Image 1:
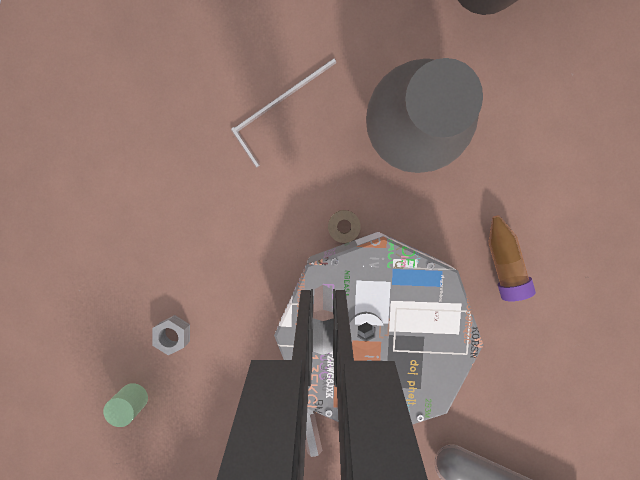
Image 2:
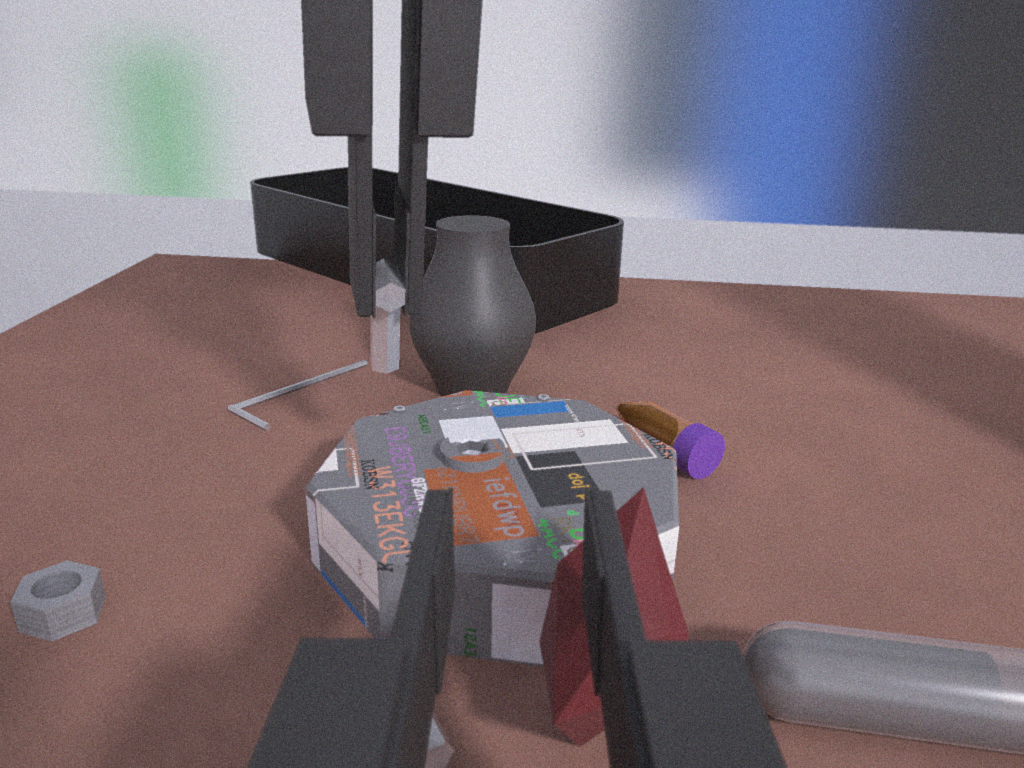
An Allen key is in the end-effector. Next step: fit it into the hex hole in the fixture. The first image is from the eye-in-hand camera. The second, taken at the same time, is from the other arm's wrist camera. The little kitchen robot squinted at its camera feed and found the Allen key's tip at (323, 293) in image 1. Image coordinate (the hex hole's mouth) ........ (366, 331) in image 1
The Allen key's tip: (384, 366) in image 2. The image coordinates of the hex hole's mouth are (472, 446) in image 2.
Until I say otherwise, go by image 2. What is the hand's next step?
Swing the Allen key's rear end 3.1° left and 10.8° away from the camera, pivoting on its tip. Move the Allen key 26.7 mm right and 21.4 mm toward the camera. Then slide it straight in.
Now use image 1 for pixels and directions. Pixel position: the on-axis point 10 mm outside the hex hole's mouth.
(367, 338)
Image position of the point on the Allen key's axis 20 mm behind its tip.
(323, 313)
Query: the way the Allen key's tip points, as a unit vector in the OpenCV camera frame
[0.01, -0.31, 0.95]
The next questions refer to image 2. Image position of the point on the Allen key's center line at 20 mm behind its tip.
(385, 311)
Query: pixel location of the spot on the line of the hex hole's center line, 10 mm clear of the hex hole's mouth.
(472, 416)
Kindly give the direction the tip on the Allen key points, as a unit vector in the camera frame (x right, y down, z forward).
[-0.09, 0.83, 0.56]
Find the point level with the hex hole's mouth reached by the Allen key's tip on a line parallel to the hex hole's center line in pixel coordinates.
(386, 418)
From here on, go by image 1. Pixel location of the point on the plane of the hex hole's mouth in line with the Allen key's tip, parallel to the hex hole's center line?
(323, 284)
